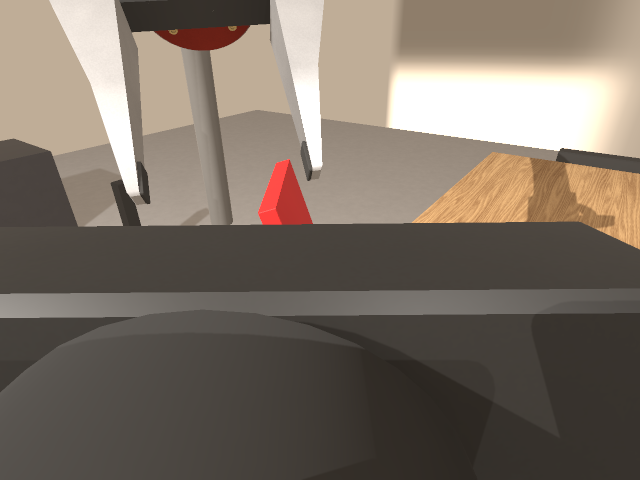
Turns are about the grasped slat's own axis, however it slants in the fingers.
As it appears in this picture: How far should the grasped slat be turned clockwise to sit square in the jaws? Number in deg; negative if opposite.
17
